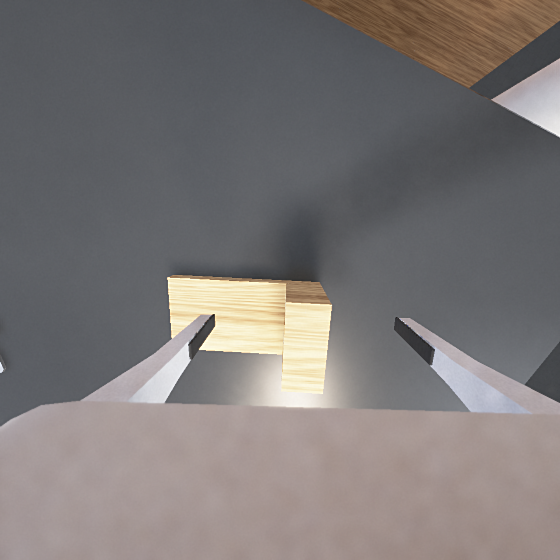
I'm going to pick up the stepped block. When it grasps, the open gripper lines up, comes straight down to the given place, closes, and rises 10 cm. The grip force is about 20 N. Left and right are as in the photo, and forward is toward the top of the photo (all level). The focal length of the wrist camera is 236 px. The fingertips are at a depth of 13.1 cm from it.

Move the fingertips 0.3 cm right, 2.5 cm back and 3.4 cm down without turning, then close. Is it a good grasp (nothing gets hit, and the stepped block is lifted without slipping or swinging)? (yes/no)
yes

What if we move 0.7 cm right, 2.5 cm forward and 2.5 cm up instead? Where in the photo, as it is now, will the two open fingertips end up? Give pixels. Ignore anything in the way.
[211, 289] and [445, 293]

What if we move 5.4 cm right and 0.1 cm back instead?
[312, 322] and [495, 325]
